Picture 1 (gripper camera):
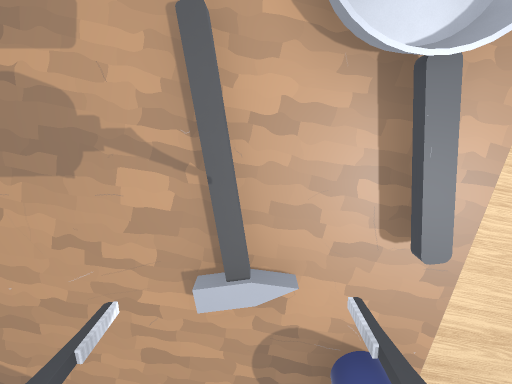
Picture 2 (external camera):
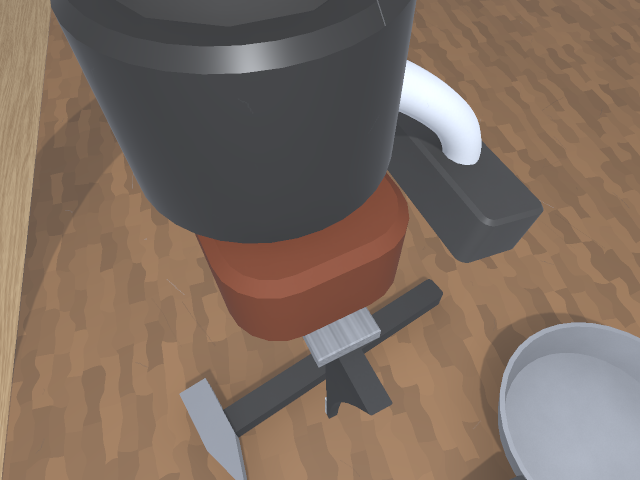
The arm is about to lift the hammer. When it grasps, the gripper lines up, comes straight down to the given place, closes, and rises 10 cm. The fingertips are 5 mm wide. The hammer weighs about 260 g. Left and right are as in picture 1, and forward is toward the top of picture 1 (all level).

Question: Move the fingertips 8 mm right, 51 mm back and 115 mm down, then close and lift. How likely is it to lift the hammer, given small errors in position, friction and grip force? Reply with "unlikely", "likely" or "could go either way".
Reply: likely

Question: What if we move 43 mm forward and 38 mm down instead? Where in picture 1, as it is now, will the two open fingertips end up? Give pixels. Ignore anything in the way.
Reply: (146, 177) and (329, 172)

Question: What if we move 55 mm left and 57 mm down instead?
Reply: (69, 243) and (219, 240)
